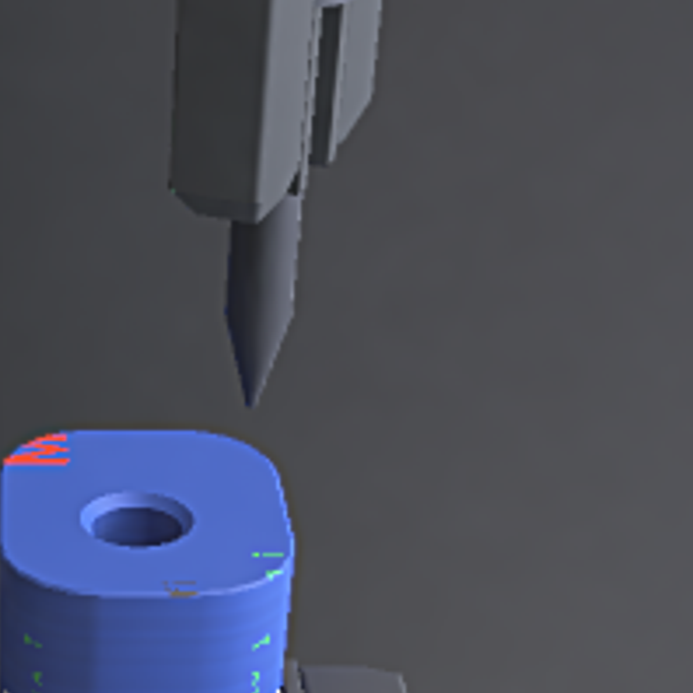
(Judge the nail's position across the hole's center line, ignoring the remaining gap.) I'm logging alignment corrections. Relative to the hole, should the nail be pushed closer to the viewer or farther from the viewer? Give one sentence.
It should be pushed farther from the viewer.
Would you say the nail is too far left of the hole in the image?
No
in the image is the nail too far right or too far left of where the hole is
too far right
